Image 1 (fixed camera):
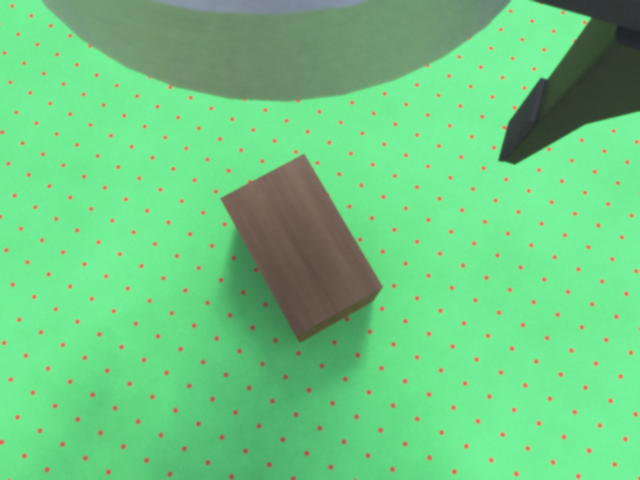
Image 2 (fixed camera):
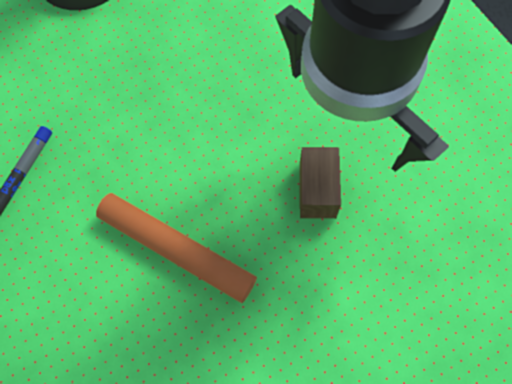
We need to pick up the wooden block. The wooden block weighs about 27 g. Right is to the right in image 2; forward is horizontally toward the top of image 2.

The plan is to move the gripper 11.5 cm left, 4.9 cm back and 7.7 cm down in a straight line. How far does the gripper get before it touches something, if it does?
About 13.6 cm
